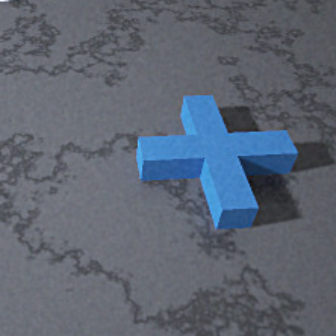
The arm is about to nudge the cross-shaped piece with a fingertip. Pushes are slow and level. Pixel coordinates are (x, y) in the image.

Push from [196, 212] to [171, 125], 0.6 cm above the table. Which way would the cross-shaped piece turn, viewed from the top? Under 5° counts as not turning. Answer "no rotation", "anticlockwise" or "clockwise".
clockwise
